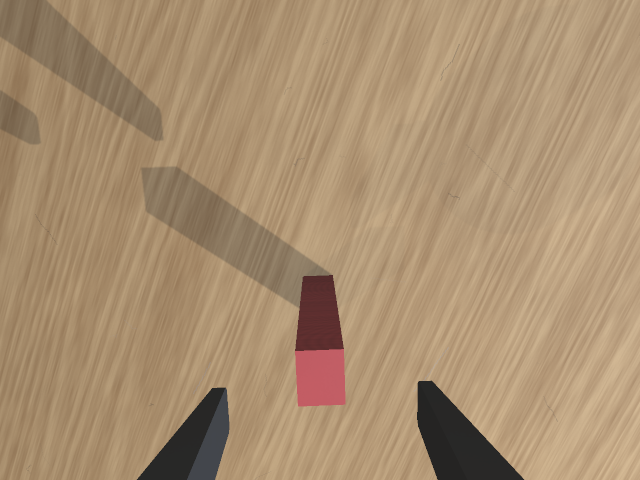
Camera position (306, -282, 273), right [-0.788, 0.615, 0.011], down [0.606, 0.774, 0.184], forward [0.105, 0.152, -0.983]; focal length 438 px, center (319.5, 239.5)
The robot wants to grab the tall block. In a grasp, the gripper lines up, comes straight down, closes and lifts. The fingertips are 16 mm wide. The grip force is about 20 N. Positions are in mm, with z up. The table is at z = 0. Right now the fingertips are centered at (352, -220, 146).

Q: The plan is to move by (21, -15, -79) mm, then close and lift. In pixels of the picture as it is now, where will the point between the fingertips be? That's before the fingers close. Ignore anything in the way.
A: (267, 319)

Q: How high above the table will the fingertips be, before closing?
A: 67 mm

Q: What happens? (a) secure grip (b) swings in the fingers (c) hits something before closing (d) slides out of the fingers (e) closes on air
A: c
